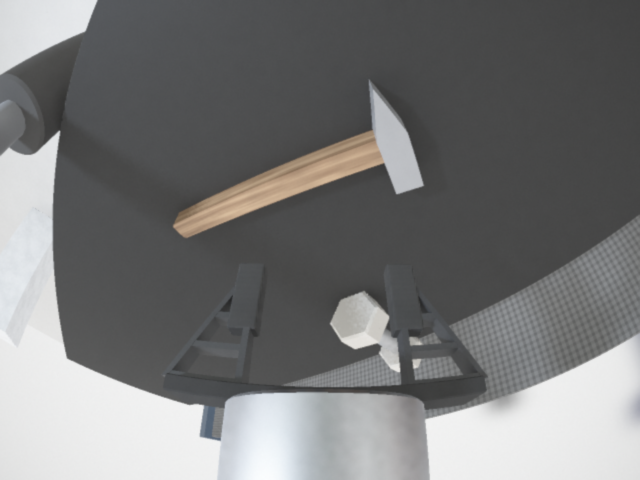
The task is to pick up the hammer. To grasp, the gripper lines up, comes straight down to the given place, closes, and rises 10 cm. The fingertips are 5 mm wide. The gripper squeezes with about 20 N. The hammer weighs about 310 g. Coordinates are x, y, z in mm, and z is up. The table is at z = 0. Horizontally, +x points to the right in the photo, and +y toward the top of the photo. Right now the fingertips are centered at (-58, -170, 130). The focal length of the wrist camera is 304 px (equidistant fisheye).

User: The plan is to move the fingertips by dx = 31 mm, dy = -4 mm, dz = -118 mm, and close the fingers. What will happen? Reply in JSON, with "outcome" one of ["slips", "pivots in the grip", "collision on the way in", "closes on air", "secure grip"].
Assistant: {"outcome": "collision on the way in"}

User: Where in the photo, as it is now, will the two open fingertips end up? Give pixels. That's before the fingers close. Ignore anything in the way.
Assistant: (336, 138) and (403, 140)

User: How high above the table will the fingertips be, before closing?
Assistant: 12 mm
